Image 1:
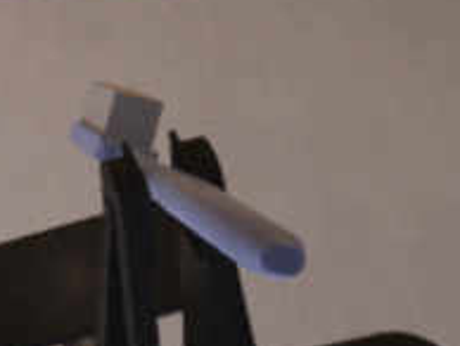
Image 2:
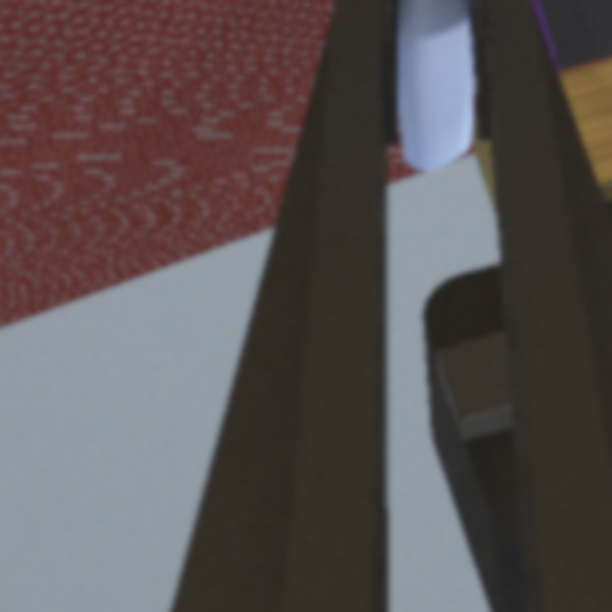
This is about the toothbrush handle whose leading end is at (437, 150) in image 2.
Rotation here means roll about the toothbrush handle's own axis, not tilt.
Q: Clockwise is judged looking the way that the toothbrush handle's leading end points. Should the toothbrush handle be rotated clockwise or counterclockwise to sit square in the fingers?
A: clockwise

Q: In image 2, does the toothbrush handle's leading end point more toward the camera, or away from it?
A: away
